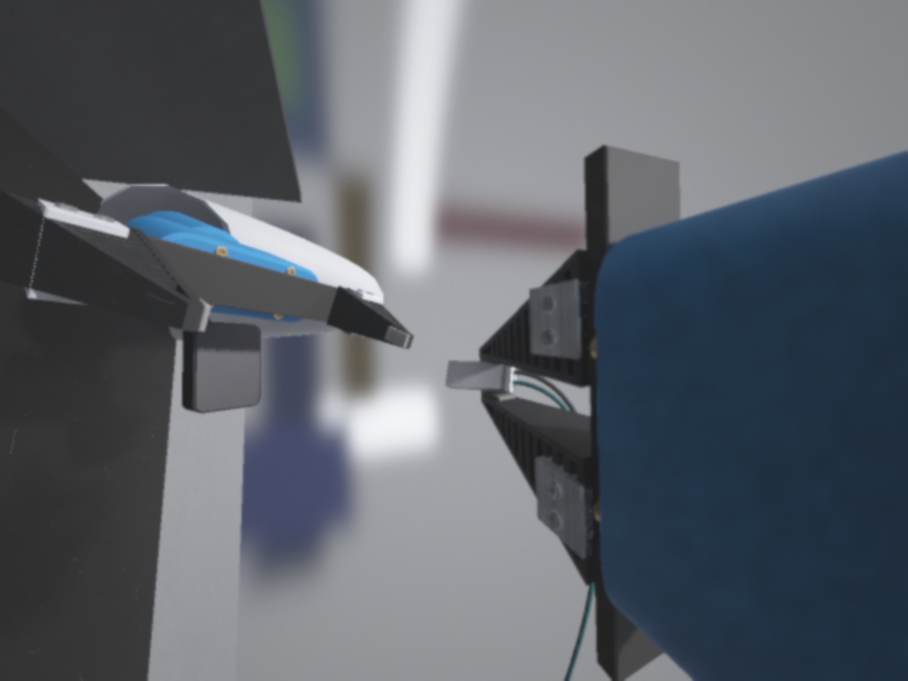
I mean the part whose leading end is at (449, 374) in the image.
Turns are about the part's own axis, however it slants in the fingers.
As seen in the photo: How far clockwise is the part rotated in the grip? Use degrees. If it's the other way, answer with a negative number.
24
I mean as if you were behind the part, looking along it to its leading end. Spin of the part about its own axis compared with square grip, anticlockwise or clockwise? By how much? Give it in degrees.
24° clockwise
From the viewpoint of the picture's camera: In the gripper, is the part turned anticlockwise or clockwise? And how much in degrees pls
24° clockwise
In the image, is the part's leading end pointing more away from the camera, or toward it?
away
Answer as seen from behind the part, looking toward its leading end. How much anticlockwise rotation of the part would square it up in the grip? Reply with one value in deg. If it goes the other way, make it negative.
24
